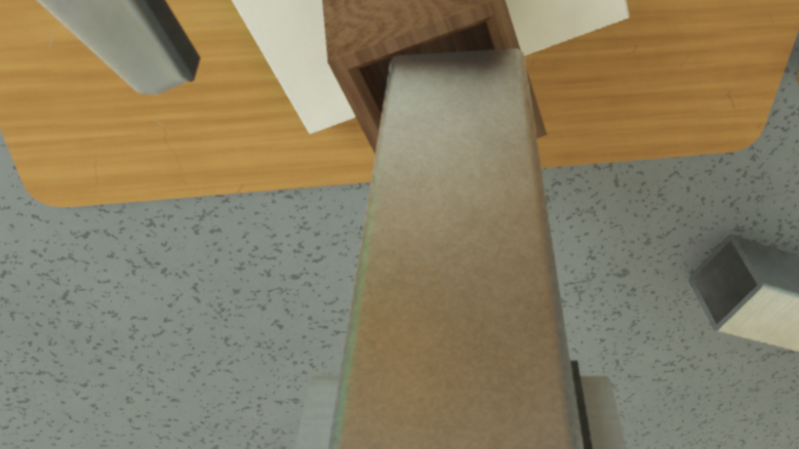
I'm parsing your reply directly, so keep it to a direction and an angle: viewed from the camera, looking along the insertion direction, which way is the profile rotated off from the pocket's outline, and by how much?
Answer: clockwise 14°
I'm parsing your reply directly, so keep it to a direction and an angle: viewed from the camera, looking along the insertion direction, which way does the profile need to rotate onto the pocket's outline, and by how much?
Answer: counterclockwise 14°
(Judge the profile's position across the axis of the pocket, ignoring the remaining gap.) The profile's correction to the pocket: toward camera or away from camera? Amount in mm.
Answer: Toward camera, 1 mm.
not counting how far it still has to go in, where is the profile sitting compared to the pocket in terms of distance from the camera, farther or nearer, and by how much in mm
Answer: farther, 1 mm
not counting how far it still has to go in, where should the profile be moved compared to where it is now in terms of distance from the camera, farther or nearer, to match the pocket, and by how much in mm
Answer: nearer, 1 mm
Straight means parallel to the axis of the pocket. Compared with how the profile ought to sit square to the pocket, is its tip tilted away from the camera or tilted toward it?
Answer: Away from the camera
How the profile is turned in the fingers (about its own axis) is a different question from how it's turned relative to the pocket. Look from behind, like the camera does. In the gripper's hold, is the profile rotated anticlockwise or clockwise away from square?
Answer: It's rotated anticlockwise by 4 degrees.
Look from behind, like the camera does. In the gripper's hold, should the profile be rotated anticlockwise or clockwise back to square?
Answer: It should be rotated clockwise by 4 degrees.
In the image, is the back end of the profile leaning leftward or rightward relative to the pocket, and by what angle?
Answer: Leftward, 8°
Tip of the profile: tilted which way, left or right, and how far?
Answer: 8° to the right
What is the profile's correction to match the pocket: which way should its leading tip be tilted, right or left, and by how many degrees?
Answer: Left, 8 degrees
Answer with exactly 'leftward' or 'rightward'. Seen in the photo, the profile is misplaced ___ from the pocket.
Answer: rightward
